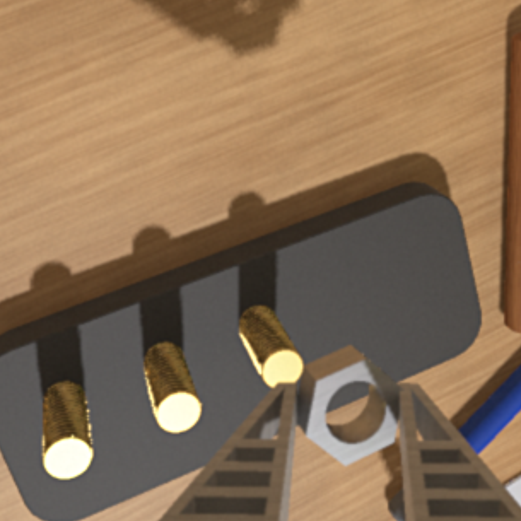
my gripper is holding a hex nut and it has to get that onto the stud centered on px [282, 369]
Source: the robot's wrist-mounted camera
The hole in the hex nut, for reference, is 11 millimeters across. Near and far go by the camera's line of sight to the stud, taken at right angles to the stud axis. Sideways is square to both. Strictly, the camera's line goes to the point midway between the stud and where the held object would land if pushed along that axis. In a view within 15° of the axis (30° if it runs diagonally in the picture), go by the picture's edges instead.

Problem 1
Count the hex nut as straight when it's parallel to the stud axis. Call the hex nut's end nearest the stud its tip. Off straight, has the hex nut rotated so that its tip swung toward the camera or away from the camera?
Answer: Away from the camera
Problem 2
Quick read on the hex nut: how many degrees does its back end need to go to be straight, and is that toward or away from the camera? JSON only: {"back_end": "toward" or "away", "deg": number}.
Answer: {"back_end": "away", "deg": 9}
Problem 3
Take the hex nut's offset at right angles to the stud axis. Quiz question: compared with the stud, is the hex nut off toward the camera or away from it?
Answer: Toward it
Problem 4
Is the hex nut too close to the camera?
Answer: Yes.
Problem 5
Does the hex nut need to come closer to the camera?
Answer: No.
